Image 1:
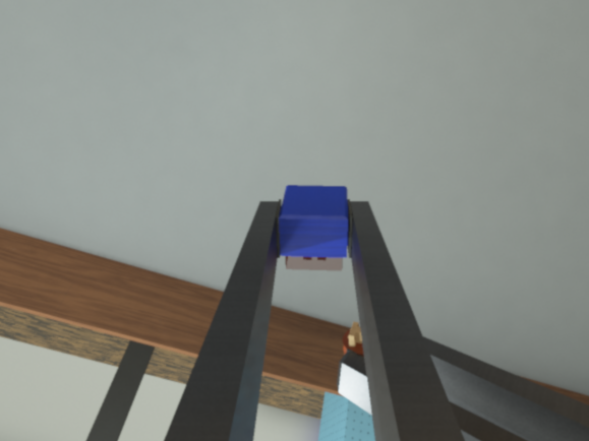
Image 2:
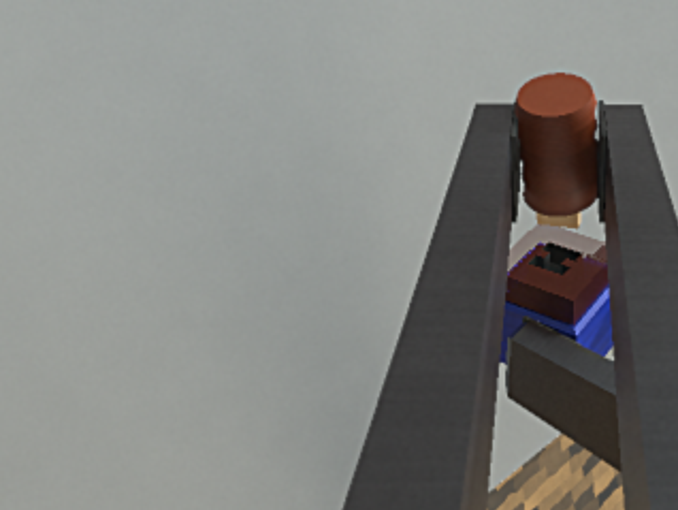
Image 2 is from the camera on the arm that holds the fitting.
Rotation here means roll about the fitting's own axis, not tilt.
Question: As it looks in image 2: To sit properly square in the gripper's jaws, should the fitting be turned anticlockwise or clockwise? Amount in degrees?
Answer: anticlockwise, 14 deg
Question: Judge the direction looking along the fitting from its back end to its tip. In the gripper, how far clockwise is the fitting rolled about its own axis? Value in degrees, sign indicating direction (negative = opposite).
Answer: +14
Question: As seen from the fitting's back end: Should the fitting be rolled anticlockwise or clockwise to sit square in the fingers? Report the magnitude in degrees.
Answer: anticlockwise, 14 deg
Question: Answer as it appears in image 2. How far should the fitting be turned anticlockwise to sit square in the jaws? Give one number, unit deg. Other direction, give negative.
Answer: +14
